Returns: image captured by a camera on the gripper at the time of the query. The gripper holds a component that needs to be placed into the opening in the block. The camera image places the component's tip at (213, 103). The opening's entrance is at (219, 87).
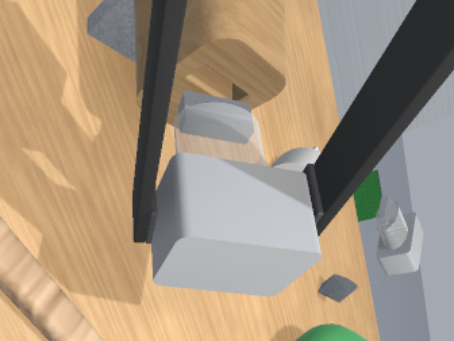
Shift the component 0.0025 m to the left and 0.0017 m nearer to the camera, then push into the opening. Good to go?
No. That move goes the wrong way. Tilt the component's rear end 4° to the left and 20° further from the camera, pivoting on its tip. Twist it 28° clockwise, as seen from its rear end. Shift the component 0.0025 m to the right and 0.0017 m nearer to the camera. Then slide it straight in.
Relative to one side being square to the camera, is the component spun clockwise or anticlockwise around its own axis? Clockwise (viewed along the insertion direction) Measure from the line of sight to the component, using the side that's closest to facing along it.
clockwise
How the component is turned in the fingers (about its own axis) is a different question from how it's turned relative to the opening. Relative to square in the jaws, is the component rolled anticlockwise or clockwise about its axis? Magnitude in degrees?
clockwise, 11°
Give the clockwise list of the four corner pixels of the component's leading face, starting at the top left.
(185, 90), (248, 102), (240, 115), (179, 103)
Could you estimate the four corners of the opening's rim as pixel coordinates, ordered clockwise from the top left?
(188, 77), (205, 66), (248, 96), (232, 105)
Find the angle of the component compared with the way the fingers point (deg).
90°
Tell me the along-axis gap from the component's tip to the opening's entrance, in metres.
0.0047 m
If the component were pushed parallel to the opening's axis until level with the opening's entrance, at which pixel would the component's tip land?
(213, 91)
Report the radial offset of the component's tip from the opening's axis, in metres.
0.0031 m
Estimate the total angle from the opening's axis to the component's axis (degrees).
20°
